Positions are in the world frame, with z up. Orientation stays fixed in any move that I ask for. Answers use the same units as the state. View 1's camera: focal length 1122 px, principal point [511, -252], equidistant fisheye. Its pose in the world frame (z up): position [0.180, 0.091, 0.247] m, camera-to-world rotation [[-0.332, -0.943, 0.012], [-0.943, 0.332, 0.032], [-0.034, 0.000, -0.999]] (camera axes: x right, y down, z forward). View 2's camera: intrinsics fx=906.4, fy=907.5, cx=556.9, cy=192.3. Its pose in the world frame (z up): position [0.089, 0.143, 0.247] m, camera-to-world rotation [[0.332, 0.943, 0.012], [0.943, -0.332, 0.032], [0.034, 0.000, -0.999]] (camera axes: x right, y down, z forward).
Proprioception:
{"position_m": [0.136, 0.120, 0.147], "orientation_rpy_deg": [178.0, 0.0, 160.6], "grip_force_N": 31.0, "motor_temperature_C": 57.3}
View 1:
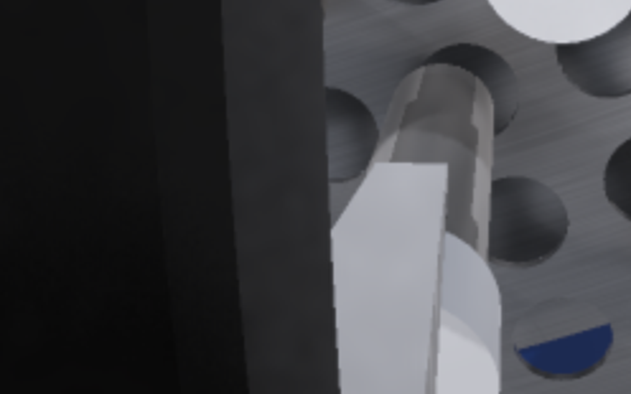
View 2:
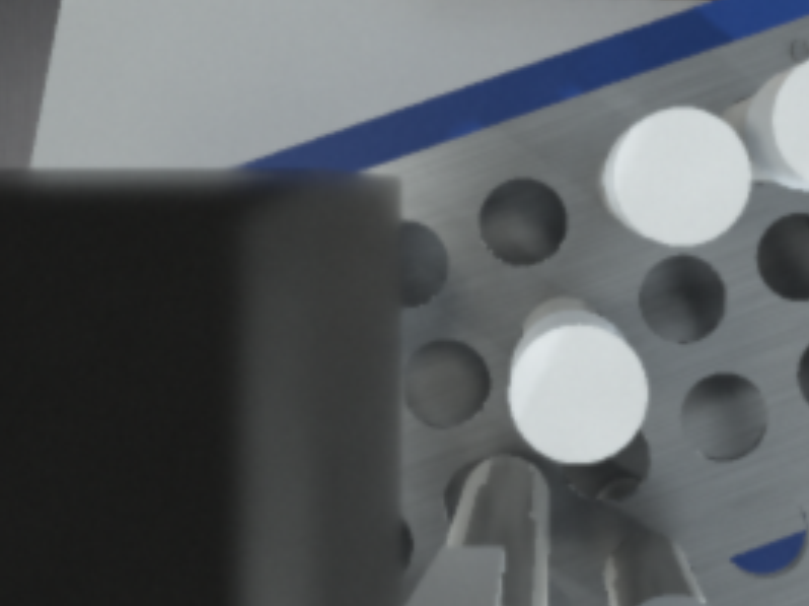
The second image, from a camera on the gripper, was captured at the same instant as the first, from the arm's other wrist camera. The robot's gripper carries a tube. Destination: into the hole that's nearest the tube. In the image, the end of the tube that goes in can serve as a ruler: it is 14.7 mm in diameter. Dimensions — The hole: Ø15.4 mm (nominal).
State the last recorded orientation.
[178.0, 0.0, 160.6]
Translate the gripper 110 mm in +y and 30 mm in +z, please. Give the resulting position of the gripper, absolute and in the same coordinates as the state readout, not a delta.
[0.136, 0.230, 0.177]
